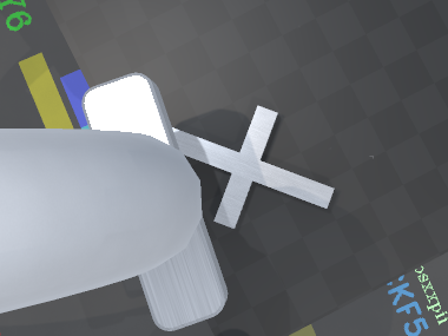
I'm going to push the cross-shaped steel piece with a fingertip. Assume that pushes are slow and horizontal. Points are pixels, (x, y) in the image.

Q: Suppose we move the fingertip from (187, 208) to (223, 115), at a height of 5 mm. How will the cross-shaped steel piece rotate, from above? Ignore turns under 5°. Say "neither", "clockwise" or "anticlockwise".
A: clockwise
